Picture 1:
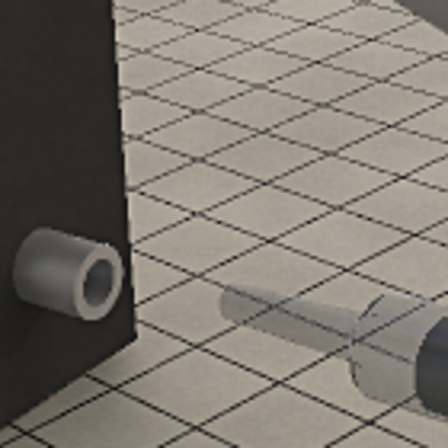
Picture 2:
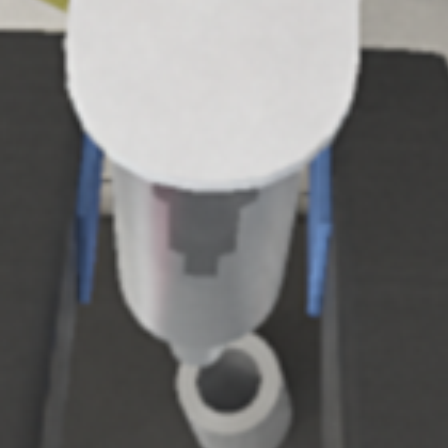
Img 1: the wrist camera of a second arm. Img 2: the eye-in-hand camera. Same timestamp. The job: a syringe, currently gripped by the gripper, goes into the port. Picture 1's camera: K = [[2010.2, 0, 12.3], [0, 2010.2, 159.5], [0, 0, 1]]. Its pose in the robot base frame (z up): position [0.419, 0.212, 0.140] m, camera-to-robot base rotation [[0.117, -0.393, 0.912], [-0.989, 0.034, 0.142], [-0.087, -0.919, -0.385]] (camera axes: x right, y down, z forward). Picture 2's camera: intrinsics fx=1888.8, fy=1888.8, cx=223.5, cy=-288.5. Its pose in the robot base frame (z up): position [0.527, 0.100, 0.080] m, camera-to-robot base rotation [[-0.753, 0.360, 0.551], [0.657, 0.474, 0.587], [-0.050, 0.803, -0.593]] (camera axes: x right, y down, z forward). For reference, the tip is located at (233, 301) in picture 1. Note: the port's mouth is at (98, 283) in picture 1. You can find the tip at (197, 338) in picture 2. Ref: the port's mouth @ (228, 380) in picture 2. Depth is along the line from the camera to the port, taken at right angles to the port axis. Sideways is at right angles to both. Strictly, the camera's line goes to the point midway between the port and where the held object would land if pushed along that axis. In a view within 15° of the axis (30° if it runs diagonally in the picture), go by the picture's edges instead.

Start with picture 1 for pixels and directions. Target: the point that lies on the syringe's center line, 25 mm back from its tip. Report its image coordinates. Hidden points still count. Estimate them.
(392, 347)
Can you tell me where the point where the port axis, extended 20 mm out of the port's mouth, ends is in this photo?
(225, 320)
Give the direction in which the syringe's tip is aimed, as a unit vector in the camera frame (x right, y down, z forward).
[-0.64, -0.16, 0.76]
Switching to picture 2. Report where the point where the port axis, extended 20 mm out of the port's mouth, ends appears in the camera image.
(200, 309)
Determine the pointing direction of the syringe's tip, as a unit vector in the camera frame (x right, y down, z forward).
[-0.02, 0.52, 0.86]
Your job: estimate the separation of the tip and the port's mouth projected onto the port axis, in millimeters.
21.2 mm
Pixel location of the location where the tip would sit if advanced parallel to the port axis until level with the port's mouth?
(227, 411)
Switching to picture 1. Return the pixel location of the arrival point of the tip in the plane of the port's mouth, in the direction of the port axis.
(97, 262)
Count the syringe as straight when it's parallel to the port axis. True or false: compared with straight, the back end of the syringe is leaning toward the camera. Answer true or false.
true
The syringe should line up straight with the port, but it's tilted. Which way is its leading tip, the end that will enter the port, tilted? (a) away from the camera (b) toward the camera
a
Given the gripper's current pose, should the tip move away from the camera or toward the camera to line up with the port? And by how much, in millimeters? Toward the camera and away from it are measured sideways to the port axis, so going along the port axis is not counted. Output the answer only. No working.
Away, 1.6 mm
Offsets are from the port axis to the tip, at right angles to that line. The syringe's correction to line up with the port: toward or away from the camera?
Away
